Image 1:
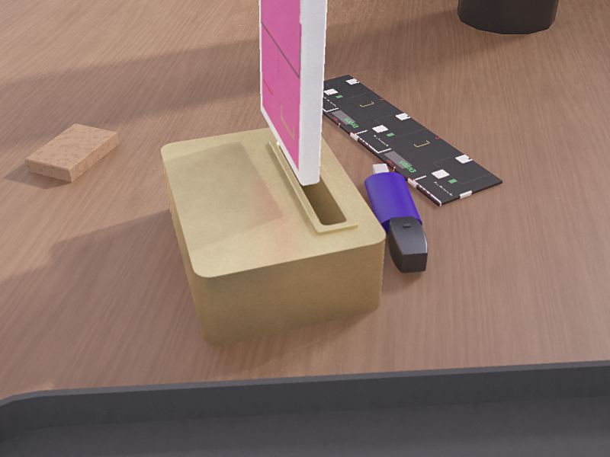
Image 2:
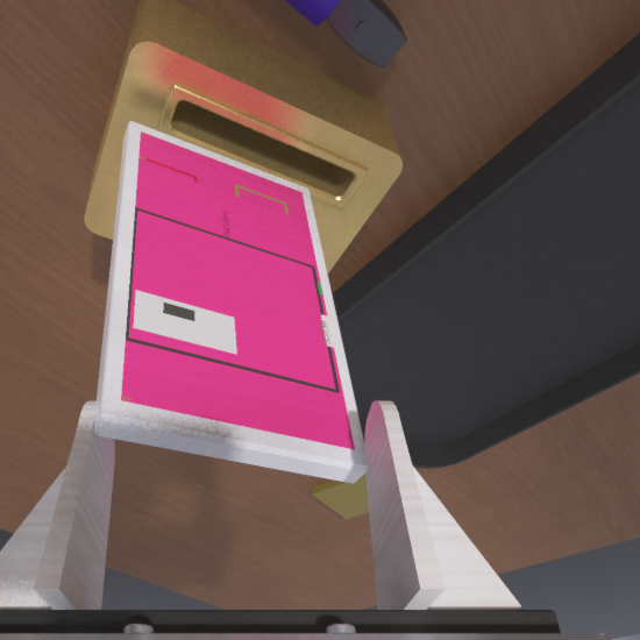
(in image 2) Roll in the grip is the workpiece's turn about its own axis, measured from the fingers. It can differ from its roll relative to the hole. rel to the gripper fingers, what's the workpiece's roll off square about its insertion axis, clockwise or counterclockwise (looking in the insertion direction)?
clockwise
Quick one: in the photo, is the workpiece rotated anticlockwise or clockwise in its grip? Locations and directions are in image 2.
It's rotated clockwise in its grip.
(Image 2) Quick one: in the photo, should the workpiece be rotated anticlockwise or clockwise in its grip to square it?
It should be rotated anticlockwise in its grip.
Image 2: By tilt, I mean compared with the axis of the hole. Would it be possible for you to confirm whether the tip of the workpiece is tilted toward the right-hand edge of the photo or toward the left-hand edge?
It is tilted toward the left-hand edge.
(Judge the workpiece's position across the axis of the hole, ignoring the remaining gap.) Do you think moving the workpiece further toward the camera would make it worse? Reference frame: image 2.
Yes
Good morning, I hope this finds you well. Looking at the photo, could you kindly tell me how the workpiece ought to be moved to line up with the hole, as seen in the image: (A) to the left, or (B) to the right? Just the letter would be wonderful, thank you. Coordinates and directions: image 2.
B
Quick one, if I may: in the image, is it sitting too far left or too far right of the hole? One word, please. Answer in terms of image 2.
left
